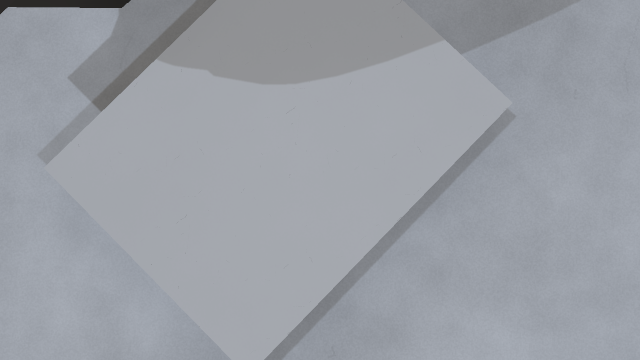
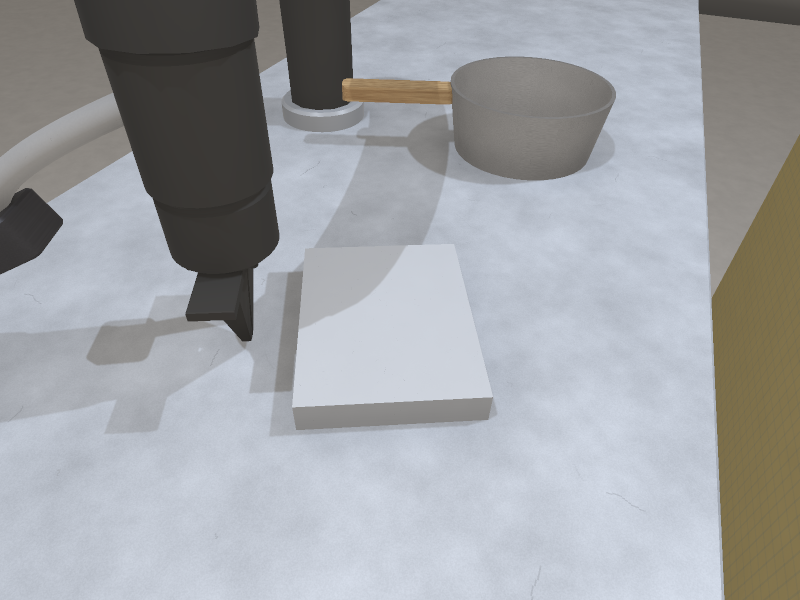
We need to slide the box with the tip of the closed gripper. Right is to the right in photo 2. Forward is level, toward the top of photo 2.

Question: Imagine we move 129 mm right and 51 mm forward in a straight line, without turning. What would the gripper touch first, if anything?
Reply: The box
